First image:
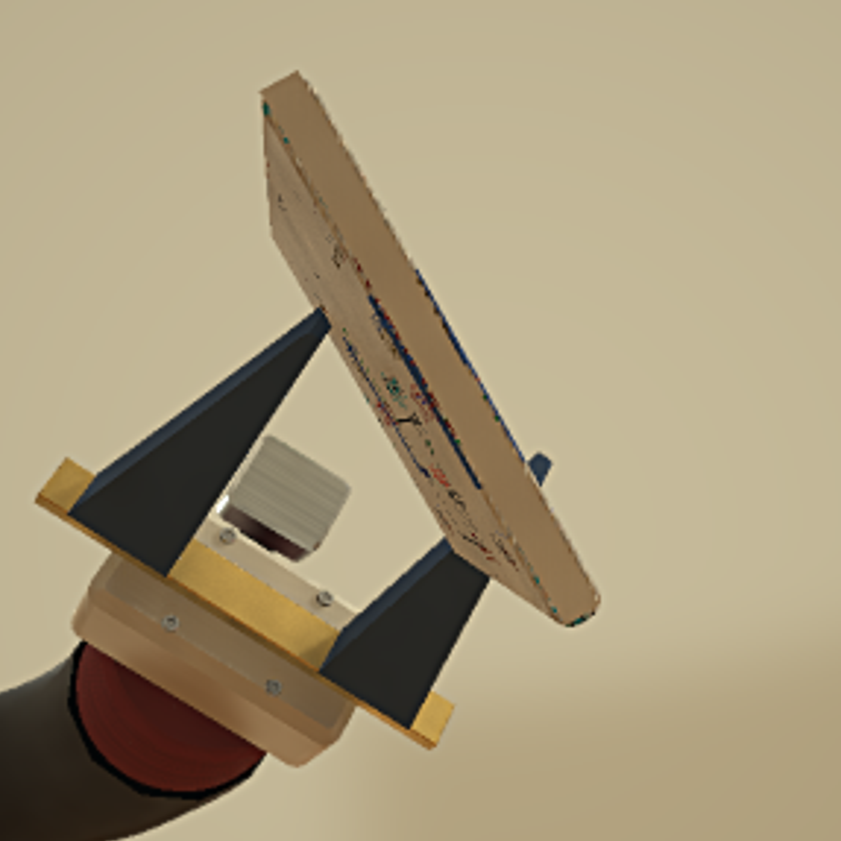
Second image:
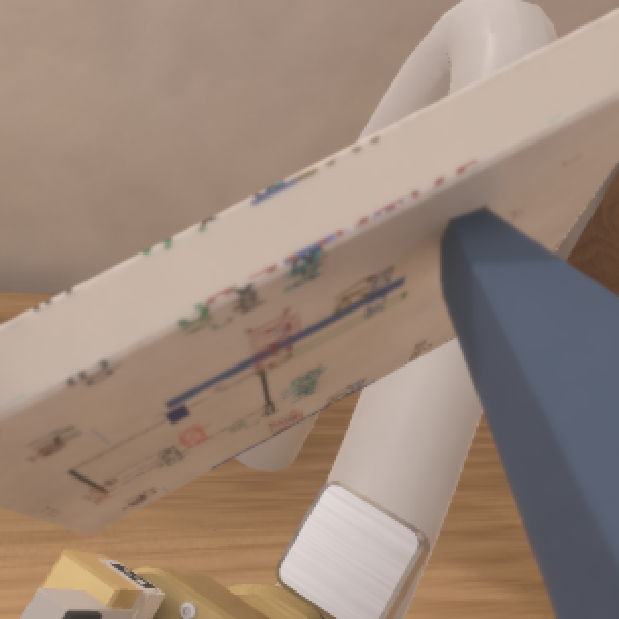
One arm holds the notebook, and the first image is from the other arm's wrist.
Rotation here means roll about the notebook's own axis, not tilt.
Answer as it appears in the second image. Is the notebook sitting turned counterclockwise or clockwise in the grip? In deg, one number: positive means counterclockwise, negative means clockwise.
+26
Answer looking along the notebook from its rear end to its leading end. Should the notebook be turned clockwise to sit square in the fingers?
Yes
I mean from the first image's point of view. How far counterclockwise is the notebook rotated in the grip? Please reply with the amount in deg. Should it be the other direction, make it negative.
-26
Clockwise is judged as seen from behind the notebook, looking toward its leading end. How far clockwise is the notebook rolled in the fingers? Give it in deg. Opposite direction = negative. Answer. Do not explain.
-26
